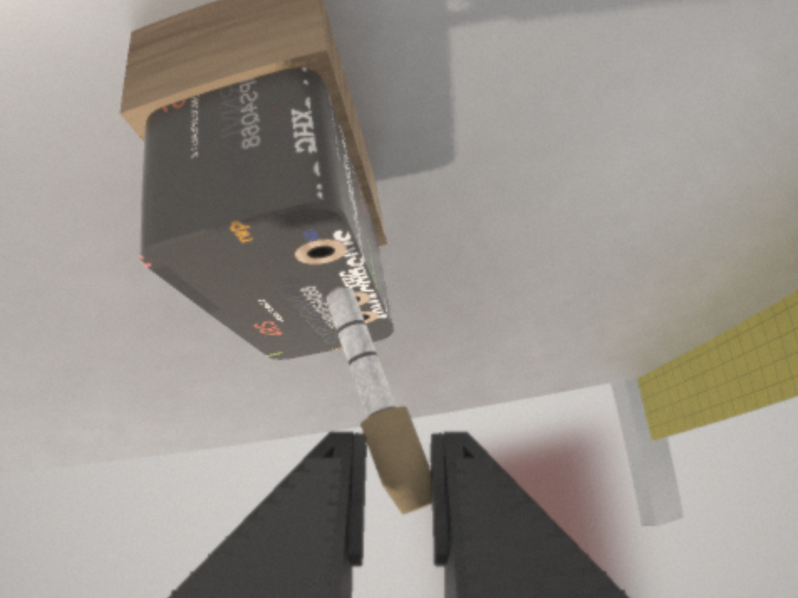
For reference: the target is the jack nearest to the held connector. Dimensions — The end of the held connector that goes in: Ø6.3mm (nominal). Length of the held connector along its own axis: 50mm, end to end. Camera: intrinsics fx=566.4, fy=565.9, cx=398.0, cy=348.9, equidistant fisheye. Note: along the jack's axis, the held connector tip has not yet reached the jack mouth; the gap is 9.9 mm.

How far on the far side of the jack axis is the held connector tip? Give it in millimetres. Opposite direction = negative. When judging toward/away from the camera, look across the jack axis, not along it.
1.0
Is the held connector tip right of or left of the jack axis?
Right
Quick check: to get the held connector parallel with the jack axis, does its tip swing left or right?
Right
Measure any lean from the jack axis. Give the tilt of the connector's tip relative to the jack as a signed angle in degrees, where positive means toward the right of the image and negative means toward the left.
-10.0°
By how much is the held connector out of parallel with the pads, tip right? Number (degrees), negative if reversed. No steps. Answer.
-20.1
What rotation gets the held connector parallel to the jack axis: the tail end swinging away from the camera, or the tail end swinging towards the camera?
Away
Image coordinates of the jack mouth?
(321, 252)
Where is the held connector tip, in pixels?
(338, 291)
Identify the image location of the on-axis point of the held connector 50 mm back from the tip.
(418, 508)
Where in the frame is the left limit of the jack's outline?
(306, 254)
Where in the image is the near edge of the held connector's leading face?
(337, 287)
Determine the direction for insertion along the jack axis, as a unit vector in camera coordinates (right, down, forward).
[-0.17, -0.95, 0.26]
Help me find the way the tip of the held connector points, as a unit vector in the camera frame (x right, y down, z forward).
[-0.34, -0.88, 0.32]
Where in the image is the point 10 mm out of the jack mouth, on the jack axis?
(326, 292)
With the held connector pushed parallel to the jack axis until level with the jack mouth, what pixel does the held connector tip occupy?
(332, 252)
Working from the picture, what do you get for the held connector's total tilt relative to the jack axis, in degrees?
10.9°
